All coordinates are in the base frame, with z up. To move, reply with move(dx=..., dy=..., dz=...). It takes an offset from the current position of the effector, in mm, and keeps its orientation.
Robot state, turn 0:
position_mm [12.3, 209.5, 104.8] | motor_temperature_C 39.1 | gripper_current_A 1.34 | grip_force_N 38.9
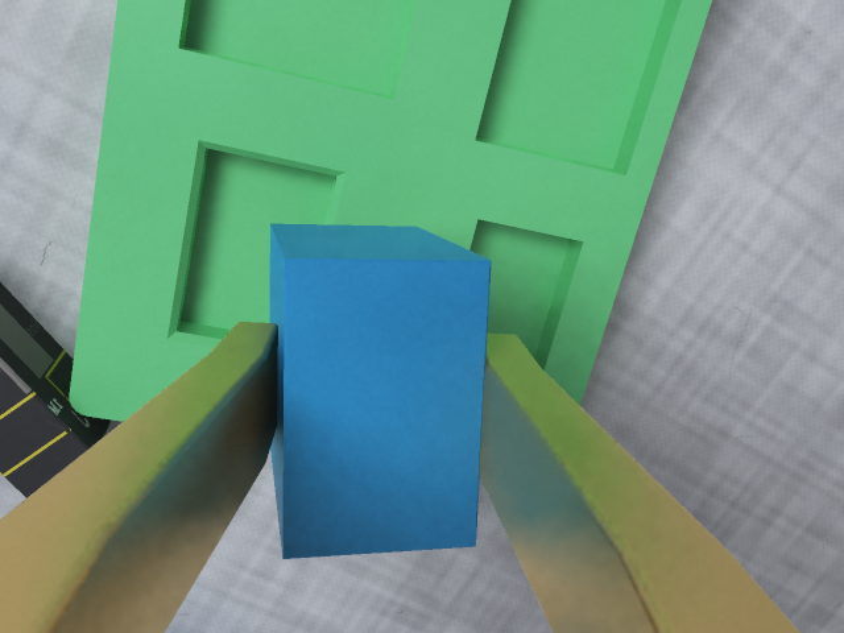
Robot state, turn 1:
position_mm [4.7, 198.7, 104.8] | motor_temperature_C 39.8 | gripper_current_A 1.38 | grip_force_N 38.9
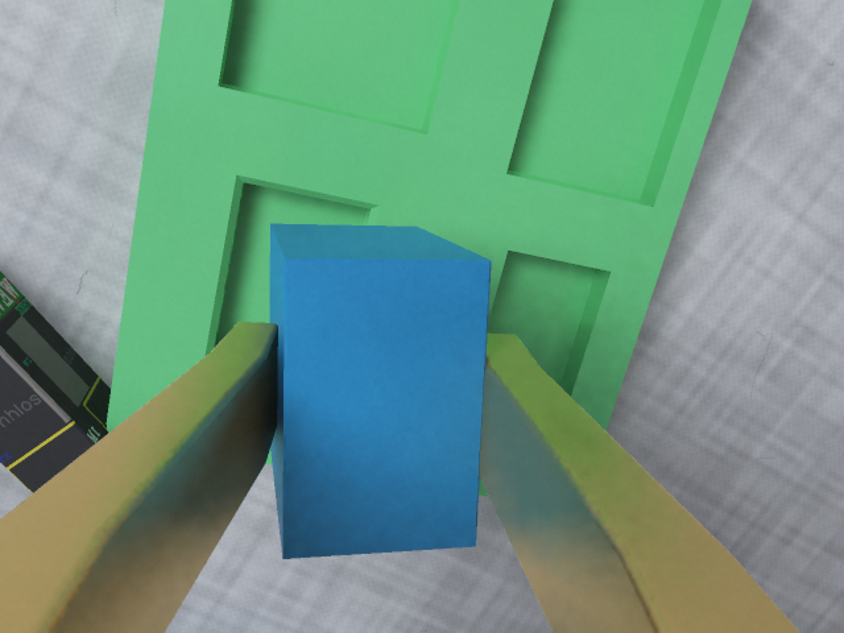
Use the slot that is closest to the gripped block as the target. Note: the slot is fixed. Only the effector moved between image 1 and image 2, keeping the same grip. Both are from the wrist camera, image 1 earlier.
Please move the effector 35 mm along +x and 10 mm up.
move(dx=35.0, dy=0.0, dz=10.0)

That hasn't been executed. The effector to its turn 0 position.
move(dx=7.6, dy=10.8, dz=0.0)
